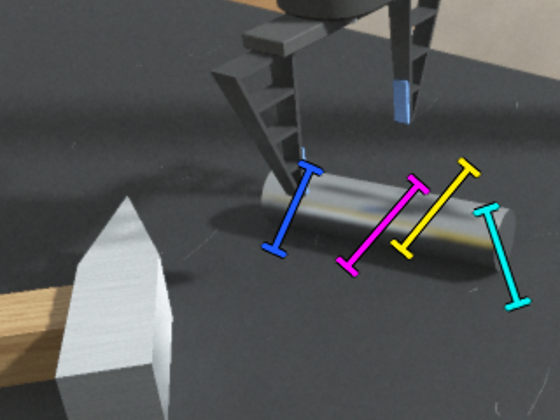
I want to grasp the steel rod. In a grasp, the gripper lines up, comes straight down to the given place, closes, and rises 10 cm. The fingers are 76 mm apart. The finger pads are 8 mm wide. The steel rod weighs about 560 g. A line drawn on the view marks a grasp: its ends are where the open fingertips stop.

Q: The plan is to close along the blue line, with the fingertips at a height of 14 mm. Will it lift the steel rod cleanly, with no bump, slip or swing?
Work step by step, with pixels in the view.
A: Open fingertips: (273, 250) and (310, 167)
Way in: clear.
The fingers overlap it by 14 mm from their tips.
Width at the pads: 30 mm
Once gripped, the pads press on it about 15° from head-on.
Weight: about 560 g
Center of mass: (386, 215), 47 mm horizontally from the middle of where it's gripped
That's more twist than the pads can resist.
Answer: No
